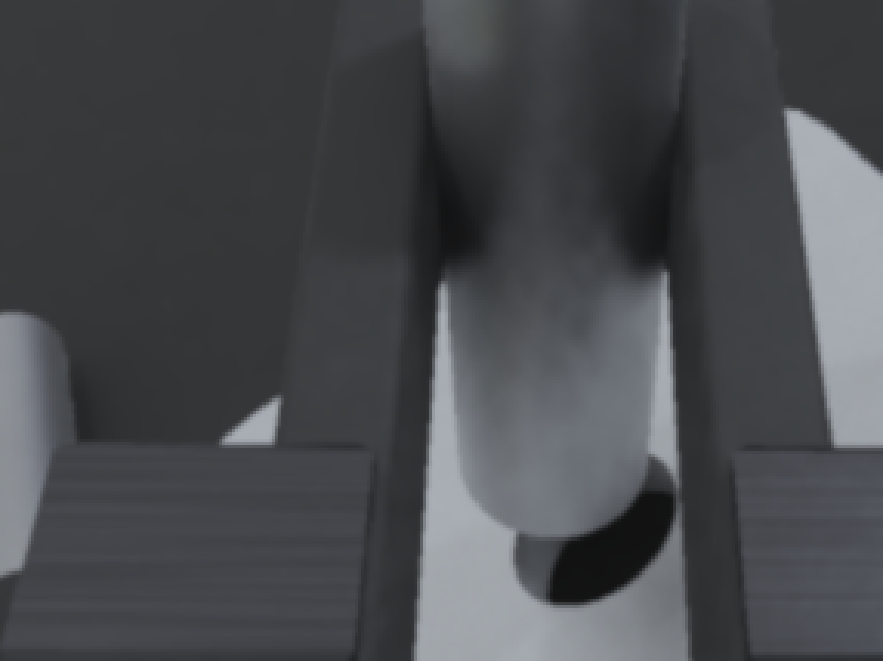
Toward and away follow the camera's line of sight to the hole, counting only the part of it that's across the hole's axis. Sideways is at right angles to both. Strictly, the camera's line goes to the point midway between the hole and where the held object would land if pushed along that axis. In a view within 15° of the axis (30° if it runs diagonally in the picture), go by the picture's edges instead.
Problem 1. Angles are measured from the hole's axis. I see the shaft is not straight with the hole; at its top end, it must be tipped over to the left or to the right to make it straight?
It must be tipped to the left.
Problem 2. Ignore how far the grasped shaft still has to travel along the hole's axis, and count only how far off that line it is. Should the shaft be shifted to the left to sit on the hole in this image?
Yes
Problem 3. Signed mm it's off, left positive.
-1 mm
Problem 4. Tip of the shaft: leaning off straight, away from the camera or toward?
Away
